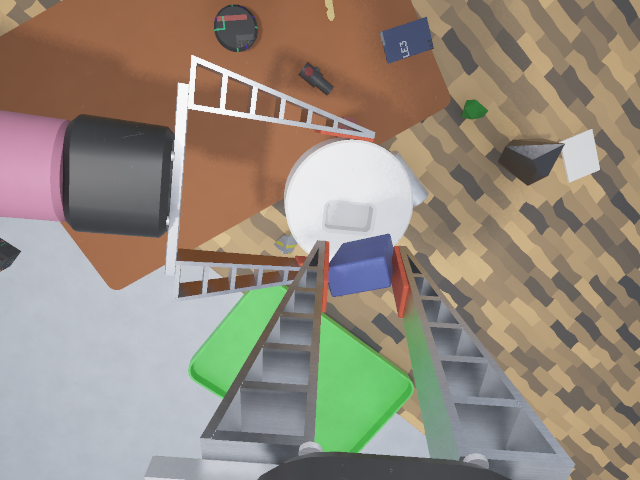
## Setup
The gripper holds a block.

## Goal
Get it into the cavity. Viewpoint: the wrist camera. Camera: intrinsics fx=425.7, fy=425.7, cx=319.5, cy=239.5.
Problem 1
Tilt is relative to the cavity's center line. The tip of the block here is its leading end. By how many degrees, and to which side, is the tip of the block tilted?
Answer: 18.7° to the right
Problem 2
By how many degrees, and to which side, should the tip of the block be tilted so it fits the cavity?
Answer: 18.7° to the left
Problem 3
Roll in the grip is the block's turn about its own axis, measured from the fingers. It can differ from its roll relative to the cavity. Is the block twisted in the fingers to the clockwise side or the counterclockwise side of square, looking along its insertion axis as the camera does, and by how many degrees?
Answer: the counterclockwise side, 18.6 degrees
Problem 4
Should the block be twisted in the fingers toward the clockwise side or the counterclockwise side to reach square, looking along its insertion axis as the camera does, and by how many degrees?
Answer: the clockwise side, 18.6 degrees
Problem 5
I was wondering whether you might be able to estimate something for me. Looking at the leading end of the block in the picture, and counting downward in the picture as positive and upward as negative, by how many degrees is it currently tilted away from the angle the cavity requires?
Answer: +3.7°
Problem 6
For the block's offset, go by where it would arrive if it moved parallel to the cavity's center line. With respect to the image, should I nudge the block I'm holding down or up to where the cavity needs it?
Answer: up
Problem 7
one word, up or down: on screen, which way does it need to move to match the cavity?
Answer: up
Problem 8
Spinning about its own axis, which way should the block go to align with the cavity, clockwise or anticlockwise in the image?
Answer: It should go clockwise.
